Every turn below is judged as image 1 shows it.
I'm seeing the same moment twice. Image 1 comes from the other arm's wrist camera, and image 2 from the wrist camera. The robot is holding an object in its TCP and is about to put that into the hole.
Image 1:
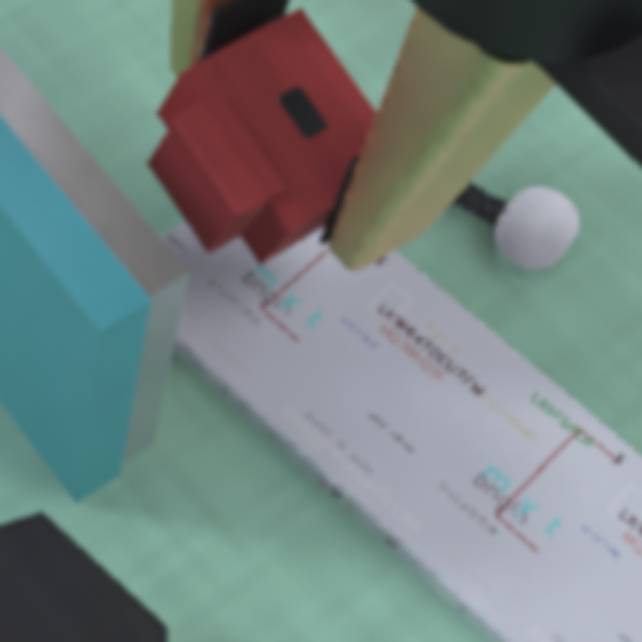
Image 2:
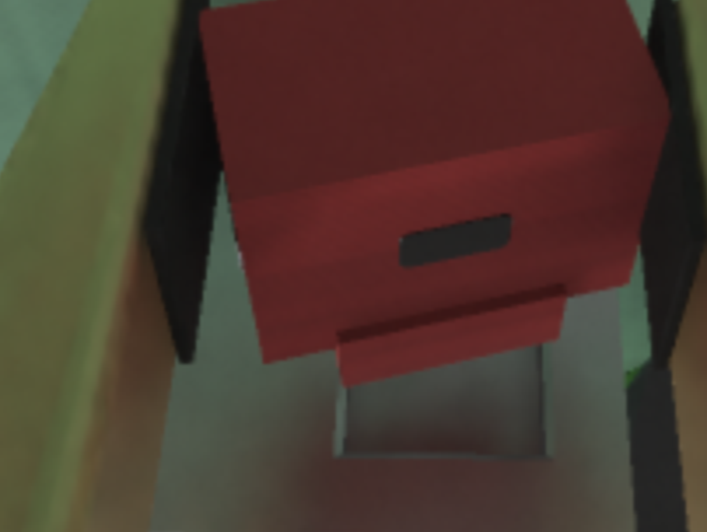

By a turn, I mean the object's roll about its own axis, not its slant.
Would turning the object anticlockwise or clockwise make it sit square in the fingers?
anticlockwise
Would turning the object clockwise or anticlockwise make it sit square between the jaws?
anticlockwise
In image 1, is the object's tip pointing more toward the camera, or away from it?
toward
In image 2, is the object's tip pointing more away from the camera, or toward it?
away
